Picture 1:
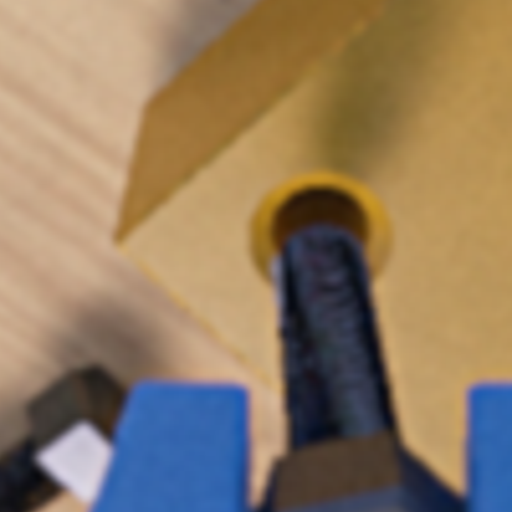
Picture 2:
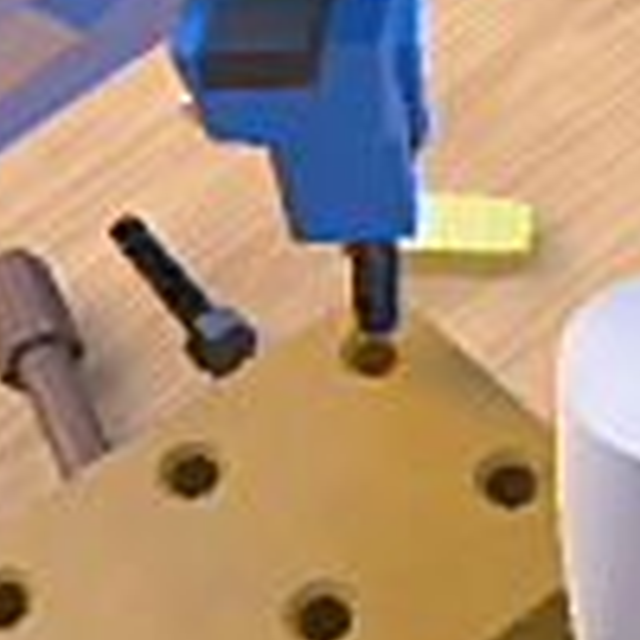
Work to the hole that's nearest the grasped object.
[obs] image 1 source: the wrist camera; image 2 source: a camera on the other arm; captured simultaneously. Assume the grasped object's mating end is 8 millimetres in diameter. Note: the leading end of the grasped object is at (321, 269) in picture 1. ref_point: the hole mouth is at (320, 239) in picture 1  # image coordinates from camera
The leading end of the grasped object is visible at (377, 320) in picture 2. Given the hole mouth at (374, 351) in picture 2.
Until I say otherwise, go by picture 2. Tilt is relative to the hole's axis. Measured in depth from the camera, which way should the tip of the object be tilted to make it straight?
Toward the camera
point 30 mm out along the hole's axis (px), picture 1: (324, 426)
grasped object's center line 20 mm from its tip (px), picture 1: (335, 381)
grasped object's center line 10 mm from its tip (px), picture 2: (375, 282)
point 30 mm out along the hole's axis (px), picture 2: (358, 228)
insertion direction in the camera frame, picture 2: [0.01, 0.56, 0.83]
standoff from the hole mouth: 8 mm
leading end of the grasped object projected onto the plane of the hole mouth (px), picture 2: (380, 351)
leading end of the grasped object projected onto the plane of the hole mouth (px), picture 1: (320, 227)
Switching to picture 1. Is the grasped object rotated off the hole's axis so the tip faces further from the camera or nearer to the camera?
further
